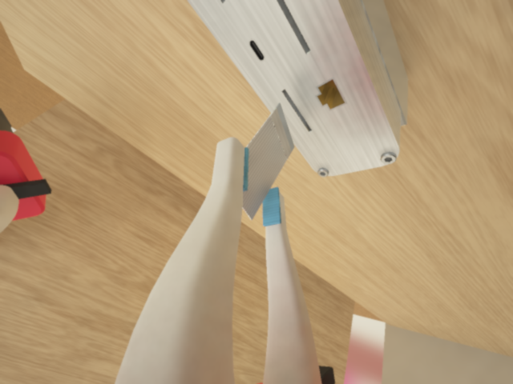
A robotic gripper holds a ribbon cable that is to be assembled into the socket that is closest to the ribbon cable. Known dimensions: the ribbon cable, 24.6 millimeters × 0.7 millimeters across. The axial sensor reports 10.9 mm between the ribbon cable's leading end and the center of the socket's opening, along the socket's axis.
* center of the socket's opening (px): (297, 112)
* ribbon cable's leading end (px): (287, 126)
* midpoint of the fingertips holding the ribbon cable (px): (256, 172)
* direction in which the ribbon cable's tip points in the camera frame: [0.46, -0.75, 0.47]
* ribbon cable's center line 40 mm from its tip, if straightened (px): (255, 190)
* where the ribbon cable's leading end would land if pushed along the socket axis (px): (294, 113)
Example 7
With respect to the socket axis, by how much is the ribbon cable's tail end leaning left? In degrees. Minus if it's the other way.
5
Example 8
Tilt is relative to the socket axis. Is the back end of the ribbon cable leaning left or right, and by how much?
Left, 5°
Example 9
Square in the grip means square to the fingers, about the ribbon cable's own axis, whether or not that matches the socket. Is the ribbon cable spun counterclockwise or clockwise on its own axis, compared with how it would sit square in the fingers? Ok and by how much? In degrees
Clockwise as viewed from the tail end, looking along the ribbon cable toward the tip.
counterclockwise, 1°
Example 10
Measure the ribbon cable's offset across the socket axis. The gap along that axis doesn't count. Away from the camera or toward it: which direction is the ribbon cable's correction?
Toward the camera.
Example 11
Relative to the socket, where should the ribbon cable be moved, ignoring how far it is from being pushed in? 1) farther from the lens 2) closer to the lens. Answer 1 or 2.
2
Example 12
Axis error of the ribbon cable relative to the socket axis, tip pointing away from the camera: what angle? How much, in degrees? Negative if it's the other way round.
-2
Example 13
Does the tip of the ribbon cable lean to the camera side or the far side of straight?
It leans to the camera side, by 2°.
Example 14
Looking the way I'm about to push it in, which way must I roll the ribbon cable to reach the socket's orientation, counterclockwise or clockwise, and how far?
Counterclockwise, 18°.
